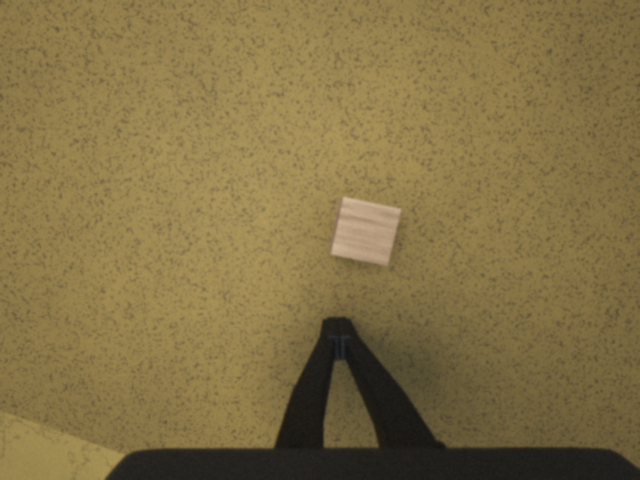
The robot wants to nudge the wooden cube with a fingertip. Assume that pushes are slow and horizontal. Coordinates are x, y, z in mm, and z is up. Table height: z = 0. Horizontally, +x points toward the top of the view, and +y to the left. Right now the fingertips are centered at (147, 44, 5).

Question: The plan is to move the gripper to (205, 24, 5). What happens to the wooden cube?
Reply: It slides, and turns counterclockwise by about 20° (seen from above).
